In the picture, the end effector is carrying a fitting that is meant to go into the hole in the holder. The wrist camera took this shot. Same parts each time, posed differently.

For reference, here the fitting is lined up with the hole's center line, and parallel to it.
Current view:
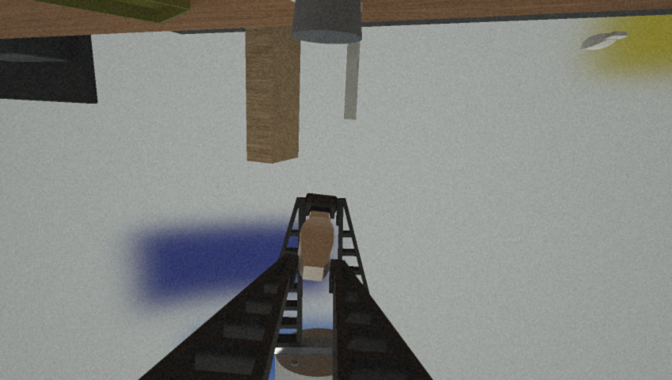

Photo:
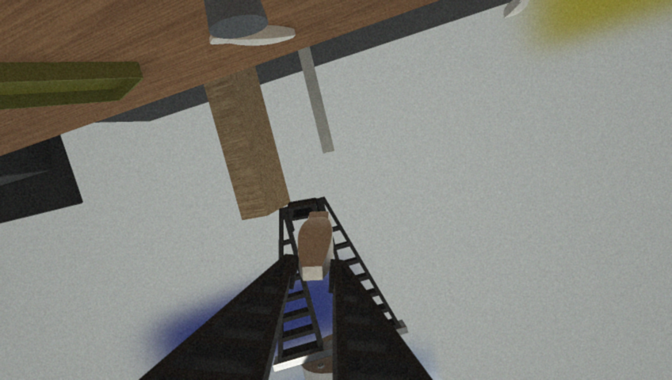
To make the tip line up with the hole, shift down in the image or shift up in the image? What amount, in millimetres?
down, 2.7 mm
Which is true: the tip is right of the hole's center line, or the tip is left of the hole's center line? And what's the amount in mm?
right, 11.6 mm
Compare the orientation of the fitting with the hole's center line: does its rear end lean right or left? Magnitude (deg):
left, 3°
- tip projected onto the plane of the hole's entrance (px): (318, 208)

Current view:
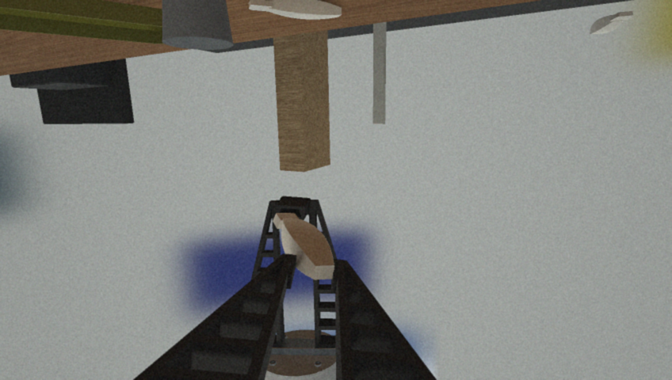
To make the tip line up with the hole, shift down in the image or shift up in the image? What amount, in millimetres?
down, 2.8 mm
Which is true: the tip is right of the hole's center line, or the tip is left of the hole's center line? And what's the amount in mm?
right, 0.2 mm
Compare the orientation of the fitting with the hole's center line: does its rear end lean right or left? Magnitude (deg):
right, 24°
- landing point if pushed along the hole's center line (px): (290, 208)

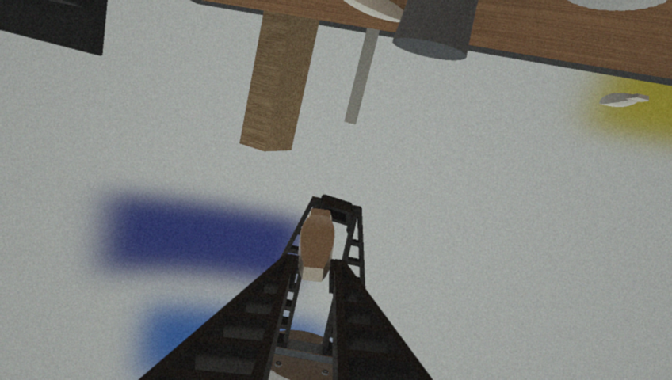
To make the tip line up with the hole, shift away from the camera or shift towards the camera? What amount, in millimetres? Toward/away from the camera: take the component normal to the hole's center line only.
away, 2.5 mm
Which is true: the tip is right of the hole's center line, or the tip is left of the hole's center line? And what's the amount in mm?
left, 10.3 mm
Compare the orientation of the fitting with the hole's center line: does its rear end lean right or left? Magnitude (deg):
0°
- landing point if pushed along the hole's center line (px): (320, 211)

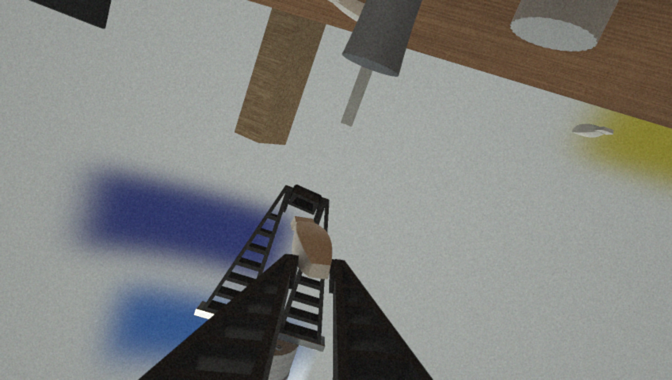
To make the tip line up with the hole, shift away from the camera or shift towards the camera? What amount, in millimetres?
towards, 3.7 mm
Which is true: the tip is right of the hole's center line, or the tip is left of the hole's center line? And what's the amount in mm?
right, 2.5 mm
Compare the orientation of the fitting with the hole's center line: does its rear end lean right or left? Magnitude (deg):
right, 8°
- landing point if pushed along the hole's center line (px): (305, 209)

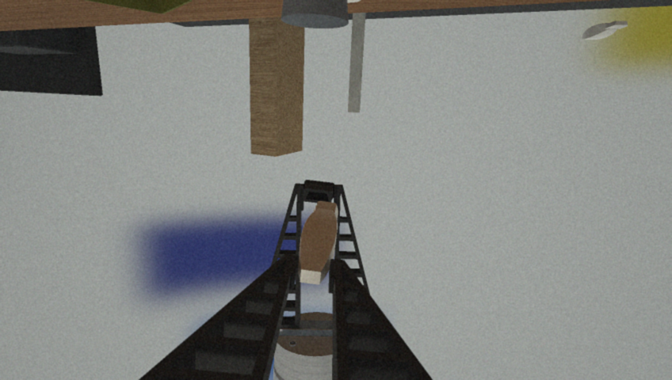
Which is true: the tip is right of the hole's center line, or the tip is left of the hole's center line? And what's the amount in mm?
right, 7.3 mm
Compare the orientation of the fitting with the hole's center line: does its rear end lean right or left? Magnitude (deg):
left, 3°
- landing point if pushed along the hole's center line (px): (327, 197)

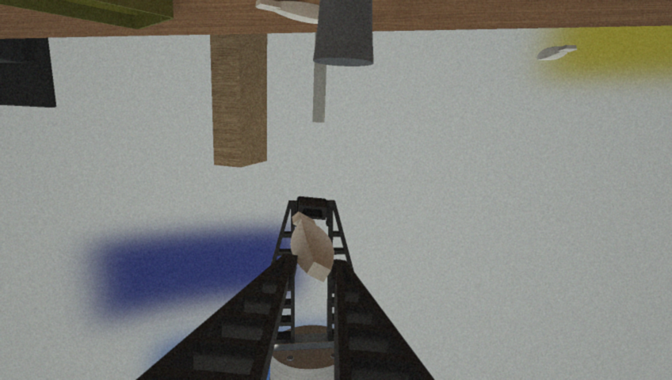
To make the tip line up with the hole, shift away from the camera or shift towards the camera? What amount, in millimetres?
away, 3.8 mm
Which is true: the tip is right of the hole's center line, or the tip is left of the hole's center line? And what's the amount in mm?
left, 6.2 mm
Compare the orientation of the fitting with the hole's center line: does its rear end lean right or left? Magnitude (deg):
right, 3°
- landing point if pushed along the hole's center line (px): (303, 208)

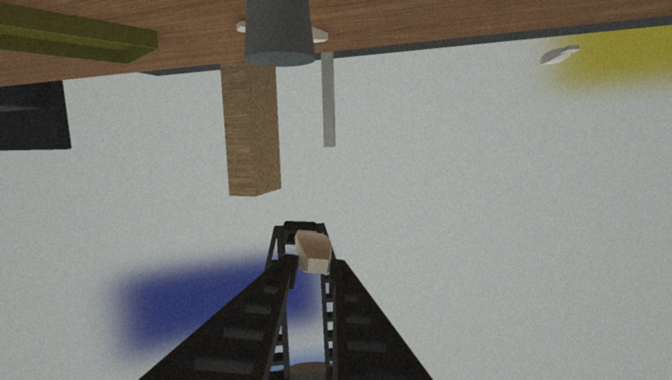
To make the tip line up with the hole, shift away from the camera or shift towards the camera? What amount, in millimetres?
away, 3.8 mm
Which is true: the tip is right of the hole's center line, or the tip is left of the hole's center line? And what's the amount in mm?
right, 5.0 mm
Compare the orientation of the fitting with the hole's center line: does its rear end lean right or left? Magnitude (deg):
right, 4°
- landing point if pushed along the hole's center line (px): (306, 233)
